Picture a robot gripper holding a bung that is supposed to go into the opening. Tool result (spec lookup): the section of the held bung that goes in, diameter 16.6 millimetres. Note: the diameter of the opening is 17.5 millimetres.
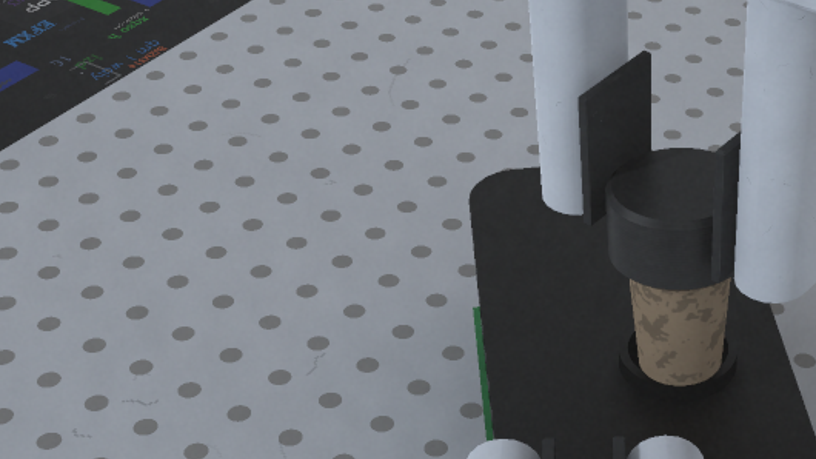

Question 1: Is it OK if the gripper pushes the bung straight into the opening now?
No. Tilt the bung's tail end 2° nearer to the camera, pivoting on its tip. Move the bung 3.6 mm further from the camera. Then guide it straight in.
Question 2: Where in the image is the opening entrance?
(678, 347)
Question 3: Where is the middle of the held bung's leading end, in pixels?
(680, 359)
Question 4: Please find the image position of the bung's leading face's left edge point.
(639, 358)
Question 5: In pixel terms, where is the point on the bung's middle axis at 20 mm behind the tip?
(679, 263)
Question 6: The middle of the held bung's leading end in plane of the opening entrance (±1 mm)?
yes
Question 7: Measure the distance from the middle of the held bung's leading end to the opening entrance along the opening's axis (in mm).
0.5
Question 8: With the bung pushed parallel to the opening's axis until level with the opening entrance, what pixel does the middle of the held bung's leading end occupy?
(680, 361)
